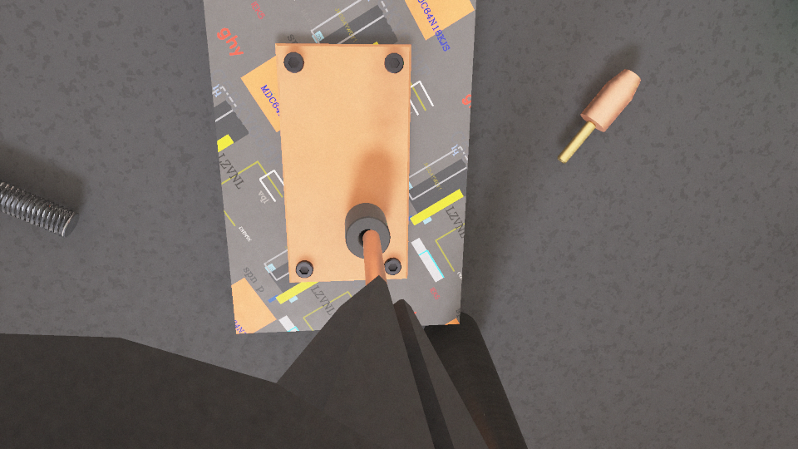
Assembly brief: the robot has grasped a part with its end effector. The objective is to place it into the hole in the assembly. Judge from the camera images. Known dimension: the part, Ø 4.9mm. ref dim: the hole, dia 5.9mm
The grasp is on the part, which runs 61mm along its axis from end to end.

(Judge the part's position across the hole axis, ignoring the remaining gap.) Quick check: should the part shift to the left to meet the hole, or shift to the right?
It should shift to the left.
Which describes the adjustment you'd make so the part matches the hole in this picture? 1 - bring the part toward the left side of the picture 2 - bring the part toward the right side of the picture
1
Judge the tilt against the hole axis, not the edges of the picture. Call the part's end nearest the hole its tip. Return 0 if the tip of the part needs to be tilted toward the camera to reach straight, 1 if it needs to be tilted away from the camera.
0
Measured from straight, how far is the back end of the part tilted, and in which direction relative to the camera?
3°, toward the camera
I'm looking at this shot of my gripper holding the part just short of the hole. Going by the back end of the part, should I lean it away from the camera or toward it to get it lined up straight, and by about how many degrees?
Away from the camera, 3°
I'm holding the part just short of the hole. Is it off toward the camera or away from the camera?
It's off toward the camera.
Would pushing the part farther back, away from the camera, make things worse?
No
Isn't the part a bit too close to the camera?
Yes
